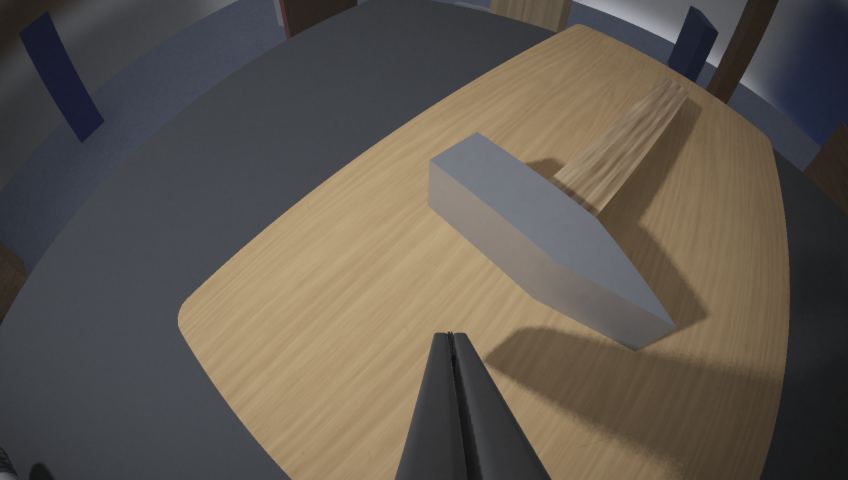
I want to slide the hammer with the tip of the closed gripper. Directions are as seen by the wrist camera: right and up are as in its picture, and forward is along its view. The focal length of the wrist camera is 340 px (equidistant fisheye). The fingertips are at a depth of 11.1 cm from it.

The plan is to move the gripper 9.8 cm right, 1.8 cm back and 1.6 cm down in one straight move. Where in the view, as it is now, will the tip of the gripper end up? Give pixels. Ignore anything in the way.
[700, 376]

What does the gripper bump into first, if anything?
Nothing
